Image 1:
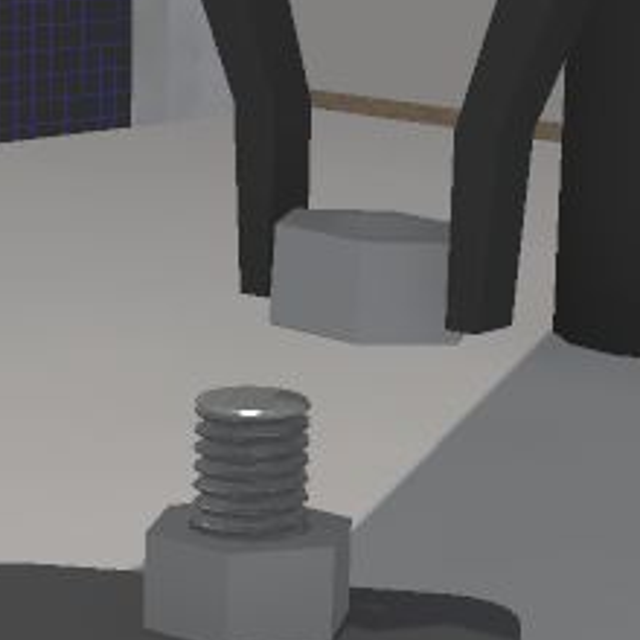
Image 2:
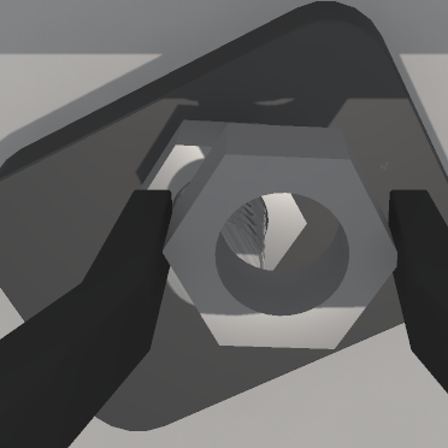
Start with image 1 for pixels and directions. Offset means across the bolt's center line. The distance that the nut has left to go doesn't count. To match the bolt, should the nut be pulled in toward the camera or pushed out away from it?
Pulled in
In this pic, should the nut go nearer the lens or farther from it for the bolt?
Nearer
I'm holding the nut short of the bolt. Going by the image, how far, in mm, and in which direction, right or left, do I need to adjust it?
15.6 mm, left
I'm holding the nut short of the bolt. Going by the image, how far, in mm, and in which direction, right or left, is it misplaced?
15.6 mm, right
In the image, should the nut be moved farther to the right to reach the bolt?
No
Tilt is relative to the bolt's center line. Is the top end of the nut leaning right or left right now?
Right
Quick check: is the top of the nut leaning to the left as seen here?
No.
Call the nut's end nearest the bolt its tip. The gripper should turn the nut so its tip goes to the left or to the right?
So the tip goes to the right.
